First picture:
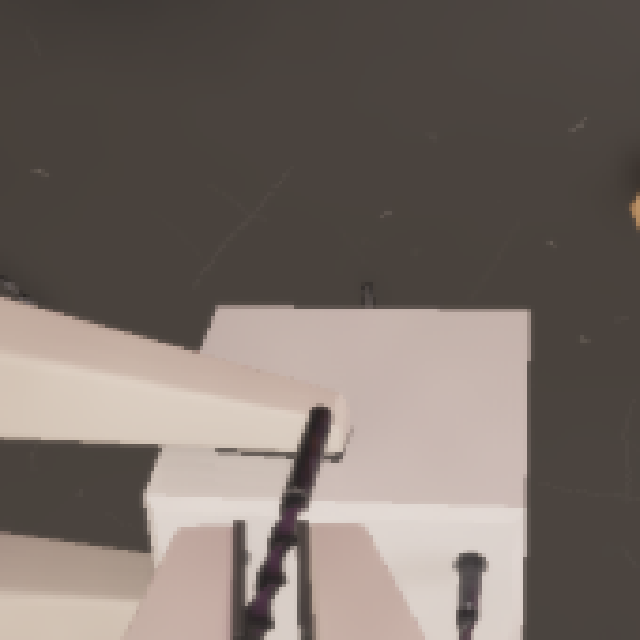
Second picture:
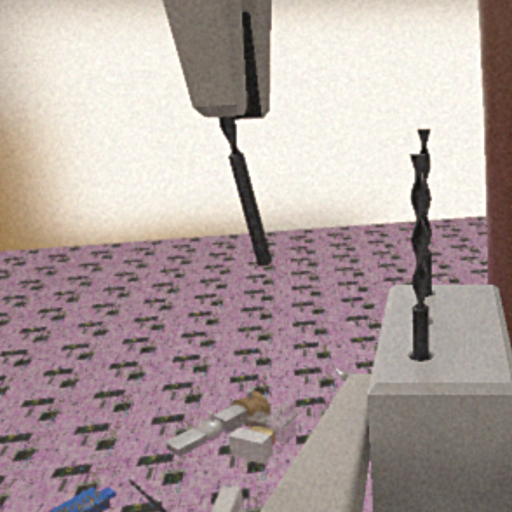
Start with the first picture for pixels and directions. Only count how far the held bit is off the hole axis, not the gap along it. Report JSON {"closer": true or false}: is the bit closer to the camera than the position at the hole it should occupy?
{"closer": true}

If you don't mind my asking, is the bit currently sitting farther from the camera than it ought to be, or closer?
closer

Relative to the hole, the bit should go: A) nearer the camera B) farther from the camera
B

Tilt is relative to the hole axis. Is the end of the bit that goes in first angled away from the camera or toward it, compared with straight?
away

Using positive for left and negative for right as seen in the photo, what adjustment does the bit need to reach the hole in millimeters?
-8 mm
